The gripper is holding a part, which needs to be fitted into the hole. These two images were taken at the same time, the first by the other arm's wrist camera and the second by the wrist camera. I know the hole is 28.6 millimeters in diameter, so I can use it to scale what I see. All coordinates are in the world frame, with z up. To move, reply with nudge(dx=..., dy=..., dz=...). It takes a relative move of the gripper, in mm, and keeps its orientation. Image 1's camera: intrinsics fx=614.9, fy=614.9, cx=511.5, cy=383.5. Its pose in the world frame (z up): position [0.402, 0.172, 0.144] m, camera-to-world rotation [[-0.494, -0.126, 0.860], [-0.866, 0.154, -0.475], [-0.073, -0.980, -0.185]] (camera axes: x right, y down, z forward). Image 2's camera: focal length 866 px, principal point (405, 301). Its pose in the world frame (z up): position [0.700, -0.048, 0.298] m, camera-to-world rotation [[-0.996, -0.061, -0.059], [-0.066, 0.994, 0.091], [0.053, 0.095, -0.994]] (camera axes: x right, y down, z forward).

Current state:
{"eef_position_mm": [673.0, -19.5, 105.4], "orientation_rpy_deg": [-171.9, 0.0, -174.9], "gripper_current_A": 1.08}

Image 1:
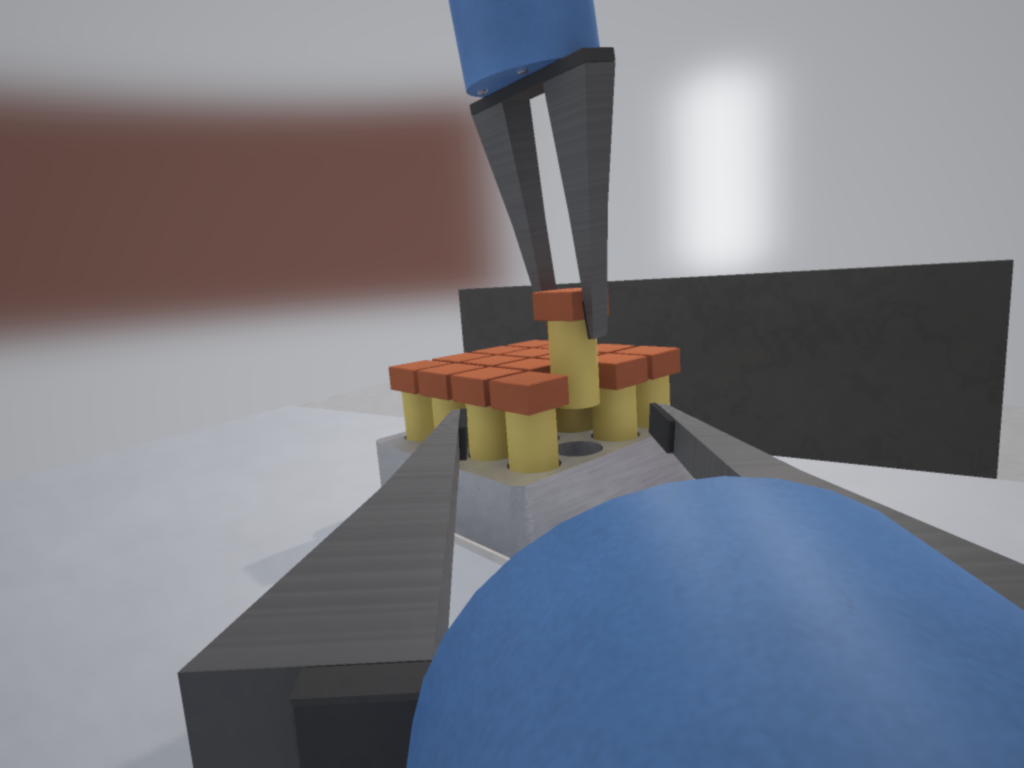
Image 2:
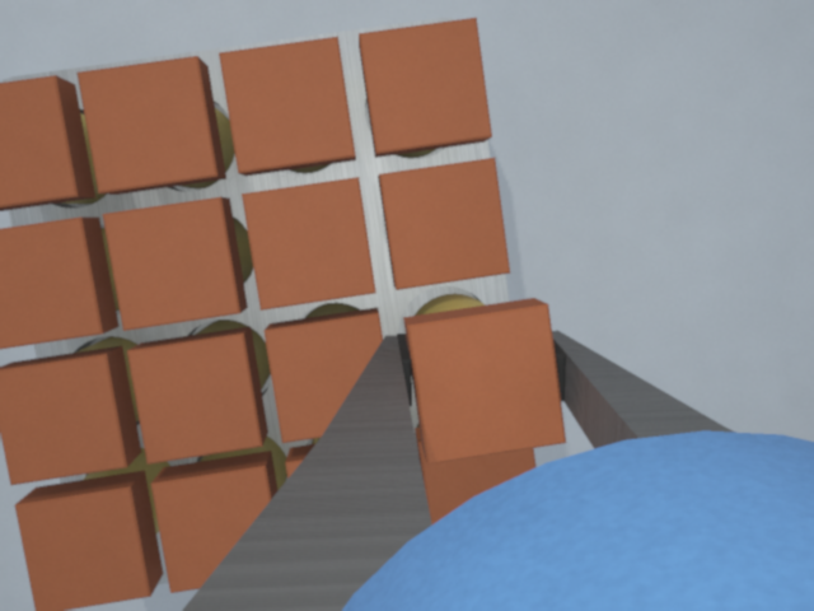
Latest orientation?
[-171.9, 0.0, -174.9]
